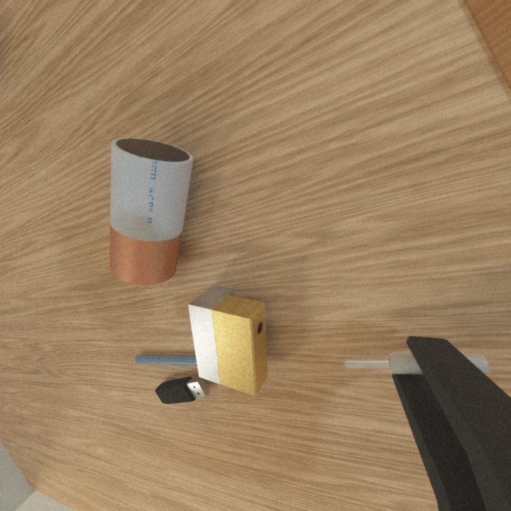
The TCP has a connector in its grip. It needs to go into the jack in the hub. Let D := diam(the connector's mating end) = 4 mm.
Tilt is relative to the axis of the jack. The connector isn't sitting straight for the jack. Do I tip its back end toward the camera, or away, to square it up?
Away

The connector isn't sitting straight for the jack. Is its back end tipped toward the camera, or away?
Toward

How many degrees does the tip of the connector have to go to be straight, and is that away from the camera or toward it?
13°, toward the camera

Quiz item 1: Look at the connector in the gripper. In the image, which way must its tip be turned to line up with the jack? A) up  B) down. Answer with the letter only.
A

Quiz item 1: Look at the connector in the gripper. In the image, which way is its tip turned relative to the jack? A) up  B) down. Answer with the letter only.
B

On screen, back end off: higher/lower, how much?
Higher, 14°

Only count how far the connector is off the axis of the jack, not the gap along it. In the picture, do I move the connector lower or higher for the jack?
Move it higher in the picture.

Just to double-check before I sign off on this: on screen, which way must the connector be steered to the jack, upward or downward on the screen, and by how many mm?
Upward, 6 mm

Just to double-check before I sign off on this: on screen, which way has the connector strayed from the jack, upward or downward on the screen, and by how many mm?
Downward, 6 mm
